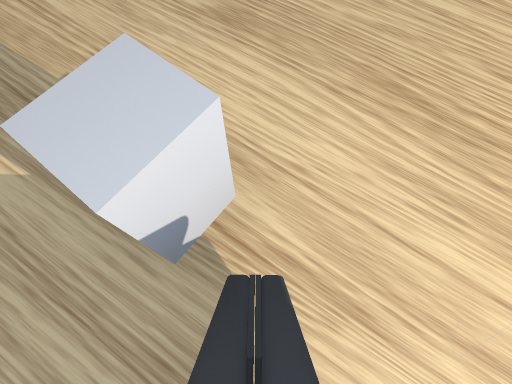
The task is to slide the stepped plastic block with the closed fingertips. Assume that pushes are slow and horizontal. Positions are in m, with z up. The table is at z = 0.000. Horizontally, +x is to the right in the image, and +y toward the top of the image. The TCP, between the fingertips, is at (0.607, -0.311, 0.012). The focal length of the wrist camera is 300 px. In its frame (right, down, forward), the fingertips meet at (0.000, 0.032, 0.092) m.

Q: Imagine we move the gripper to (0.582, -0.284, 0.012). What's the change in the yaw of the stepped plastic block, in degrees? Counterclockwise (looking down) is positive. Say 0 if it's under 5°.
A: 0
